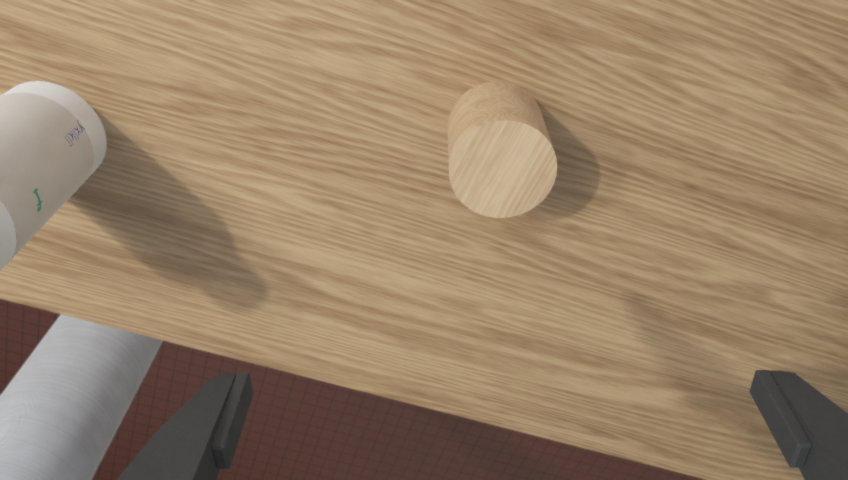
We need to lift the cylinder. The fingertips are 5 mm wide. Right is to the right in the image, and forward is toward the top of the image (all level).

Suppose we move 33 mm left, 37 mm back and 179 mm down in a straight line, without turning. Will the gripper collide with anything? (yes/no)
yes
